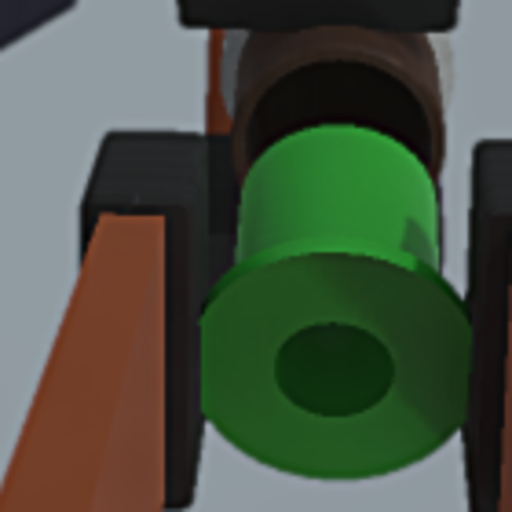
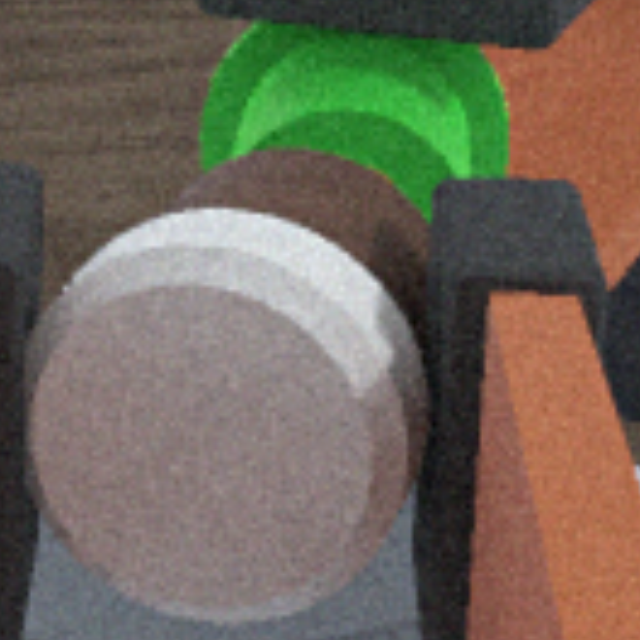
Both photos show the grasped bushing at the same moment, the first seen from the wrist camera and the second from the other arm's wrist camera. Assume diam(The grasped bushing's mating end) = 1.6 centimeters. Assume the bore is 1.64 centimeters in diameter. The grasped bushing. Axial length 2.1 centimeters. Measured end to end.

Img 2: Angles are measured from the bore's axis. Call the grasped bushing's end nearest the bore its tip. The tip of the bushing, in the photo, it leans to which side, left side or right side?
right

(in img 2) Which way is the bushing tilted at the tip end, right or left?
Right
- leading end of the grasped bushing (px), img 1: (337, 208)
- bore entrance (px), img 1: (337, 146)
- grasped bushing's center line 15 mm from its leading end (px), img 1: (335, 318)
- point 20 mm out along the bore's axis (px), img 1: (339, 245)
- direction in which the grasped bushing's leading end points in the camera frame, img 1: [0.11, -0.54, 0.83]
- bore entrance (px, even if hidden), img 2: (299, 294)
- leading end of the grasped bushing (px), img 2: (343, 229)
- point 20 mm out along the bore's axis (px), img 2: (365, 194)
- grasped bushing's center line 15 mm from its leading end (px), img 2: (351, 161)
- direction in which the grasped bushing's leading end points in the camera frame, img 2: [-0.18, 0.32, -0.93]
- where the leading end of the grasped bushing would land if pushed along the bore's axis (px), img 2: (299, 295)
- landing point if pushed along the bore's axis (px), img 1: (337, 146)

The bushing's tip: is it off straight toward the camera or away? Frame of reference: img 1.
Toward, by 10°.

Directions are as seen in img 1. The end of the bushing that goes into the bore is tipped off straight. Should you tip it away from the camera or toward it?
away
